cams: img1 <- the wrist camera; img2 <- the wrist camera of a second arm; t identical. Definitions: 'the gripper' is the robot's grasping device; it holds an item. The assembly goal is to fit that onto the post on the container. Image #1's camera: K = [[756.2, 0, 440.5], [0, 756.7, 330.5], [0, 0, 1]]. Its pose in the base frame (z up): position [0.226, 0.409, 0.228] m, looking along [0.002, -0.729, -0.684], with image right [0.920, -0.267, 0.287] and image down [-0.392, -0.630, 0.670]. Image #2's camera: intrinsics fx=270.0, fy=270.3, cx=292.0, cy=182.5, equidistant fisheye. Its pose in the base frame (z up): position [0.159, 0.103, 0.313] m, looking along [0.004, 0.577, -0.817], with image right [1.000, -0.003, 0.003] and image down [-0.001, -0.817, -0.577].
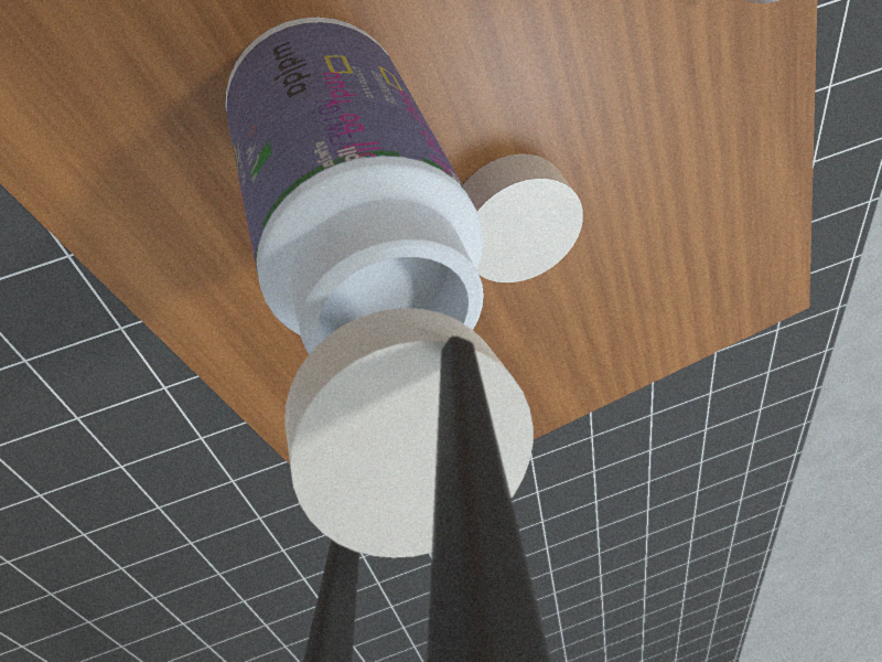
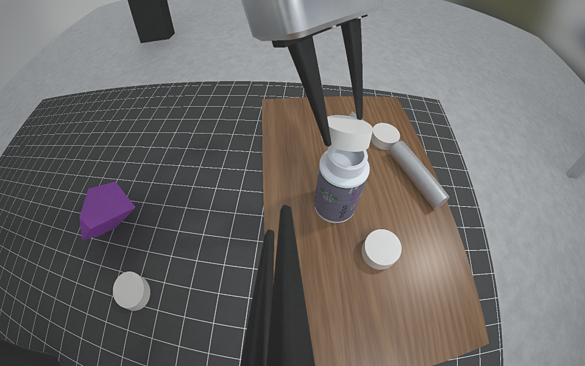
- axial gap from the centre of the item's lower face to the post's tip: 2.25 cm
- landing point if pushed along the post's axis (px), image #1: (374, 340)
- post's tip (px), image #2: (347, 153)
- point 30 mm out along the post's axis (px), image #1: (431, 417)
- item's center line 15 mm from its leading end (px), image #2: (348, 126)
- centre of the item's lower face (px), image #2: (345, 140)
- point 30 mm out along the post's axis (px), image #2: (352, 132)
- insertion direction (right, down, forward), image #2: [0.00, 0.58, 0.82]
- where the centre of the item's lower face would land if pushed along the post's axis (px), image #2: (342, 155)
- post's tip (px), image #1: (395, 318)
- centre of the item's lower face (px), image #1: (398, 412)
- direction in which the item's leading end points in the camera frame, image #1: [-0.25, -0.37, 0.89]
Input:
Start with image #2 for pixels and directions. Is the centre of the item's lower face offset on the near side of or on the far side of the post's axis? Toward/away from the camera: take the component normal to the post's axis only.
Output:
near side
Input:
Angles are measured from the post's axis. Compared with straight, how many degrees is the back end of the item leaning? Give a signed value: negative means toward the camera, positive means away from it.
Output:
+21.1°
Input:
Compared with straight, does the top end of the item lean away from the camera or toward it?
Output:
away
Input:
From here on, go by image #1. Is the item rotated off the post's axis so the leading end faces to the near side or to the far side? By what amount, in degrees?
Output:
far side, 21.0°
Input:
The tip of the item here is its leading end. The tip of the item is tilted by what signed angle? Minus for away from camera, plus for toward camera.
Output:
-21.0°
